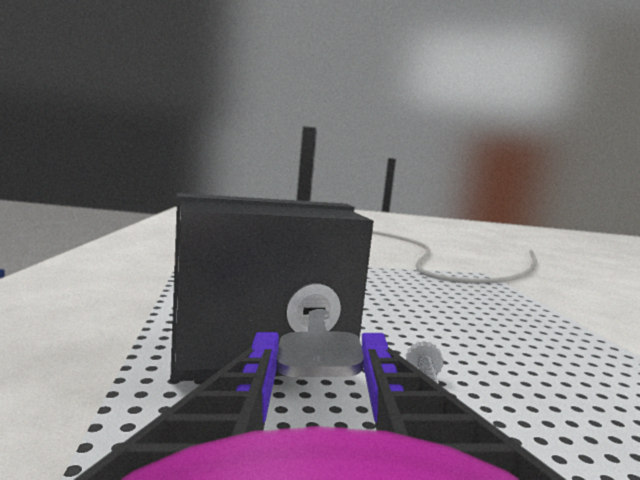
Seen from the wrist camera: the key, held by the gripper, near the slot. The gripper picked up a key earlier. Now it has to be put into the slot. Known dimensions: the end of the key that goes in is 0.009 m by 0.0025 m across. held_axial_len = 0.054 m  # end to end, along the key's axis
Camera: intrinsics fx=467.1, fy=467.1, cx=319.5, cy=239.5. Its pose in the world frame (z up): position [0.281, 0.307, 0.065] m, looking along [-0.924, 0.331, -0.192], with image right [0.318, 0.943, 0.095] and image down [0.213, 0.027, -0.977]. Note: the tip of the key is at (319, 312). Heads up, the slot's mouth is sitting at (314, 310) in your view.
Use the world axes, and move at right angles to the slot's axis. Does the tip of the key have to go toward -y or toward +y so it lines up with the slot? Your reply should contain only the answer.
-y
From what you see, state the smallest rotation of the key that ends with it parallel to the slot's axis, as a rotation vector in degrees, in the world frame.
[0, 0, 16]
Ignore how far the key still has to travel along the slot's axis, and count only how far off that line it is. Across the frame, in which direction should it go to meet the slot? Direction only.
left
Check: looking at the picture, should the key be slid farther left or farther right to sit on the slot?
Farther left
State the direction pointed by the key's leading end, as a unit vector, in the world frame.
[-0.95, 0.32, -0.01]
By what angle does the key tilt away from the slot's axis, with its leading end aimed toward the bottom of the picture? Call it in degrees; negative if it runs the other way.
+2
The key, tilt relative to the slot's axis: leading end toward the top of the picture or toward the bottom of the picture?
down
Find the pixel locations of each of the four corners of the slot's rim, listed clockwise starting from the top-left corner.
(303, 307), (325, 307), (324, 314), (302, 314)
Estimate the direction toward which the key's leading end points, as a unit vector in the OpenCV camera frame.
[0.00, -0.19, 0.98]
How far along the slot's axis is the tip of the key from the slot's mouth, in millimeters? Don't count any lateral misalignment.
1.7 mm
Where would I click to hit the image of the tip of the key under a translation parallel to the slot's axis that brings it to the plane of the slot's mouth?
(318, 310)
